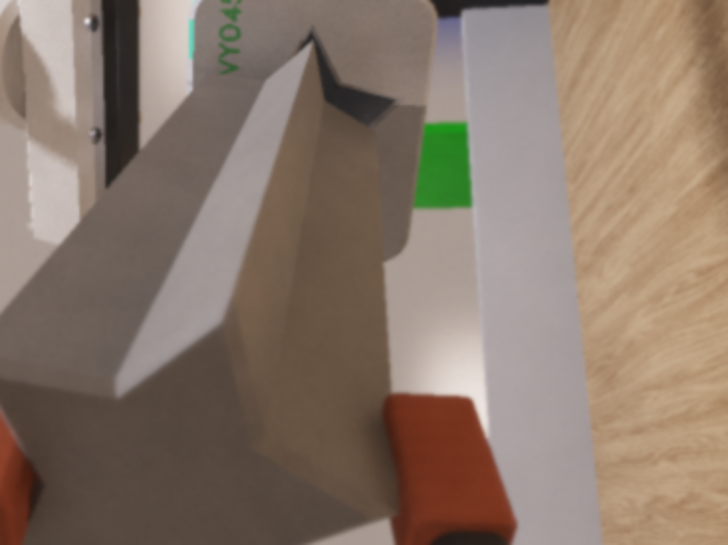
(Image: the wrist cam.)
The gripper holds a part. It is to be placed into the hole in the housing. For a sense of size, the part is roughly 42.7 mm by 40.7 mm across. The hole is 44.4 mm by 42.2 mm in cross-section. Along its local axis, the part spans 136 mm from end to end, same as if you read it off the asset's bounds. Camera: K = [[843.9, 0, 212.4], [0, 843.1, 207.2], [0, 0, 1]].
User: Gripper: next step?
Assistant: Tilt the part's back end 7° right and 5° away from the camera, pivoting on its tip. Roll it 16° counterclockwise, as seen from its back end. Move the part 5 mm right and 2 mm away from the camera. Then slide it straight in.
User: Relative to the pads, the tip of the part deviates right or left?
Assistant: Right
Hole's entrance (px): (304, 125)
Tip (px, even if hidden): (281, 127)
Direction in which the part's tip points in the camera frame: [0.16, -0.34, 0.92]
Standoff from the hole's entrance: 3 mm
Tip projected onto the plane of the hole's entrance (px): (281, 123)
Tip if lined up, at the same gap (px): (305, 129)
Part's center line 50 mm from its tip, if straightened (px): (295, 208)
